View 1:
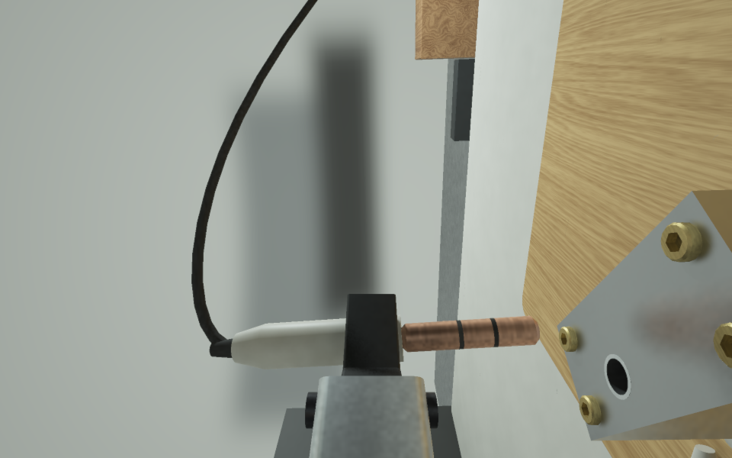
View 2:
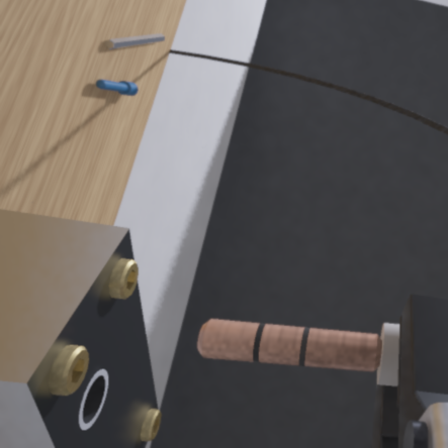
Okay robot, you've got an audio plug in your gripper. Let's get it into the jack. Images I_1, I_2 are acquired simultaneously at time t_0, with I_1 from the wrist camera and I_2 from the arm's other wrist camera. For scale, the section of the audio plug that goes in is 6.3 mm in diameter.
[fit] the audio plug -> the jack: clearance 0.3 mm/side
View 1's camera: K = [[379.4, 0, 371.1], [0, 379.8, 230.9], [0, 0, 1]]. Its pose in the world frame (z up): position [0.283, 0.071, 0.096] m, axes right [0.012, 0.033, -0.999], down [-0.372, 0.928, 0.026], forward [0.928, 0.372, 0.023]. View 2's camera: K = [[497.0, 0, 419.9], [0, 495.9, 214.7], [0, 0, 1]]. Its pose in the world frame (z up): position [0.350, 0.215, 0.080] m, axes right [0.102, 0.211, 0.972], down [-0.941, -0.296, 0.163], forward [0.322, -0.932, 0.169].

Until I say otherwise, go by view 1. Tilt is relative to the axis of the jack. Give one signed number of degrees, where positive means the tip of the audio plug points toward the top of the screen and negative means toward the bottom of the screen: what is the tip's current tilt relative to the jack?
2

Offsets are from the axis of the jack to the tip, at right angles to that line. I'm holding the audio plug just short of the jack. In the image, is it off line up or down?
up

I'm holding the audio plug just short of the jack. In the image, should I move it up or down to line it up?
down

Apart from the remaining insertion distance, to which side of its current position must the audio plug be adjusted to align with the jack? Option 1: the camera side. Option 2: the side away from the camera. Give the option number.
1

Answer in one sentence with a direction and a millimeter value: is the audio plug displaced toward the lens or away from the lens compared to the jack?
It is displaced 5.9 mm away from the lens.

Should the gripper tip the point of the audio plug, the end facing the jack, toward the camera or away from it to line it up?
Away from it

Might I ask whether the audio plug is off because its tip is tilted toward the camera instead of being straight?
Yes
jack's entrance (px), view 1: (617, 376)
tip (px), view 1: (536, 329)
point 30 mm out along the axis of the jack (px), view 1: (466, 378)
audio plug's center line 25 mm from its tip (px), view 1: (423, 336)
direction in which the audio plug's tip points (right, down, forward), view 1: [0.99, -0.08, -0.07]
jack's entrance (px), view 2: (94, 399)
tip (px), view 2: (202, 337)
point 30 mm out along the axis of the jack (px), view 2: (297, 417)
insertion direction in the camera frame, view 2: [-0.97, -0.16, -0.17]
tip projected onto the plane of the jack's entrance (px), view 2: (123, 328)
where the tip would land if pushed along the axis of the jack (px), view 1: (592, 328)
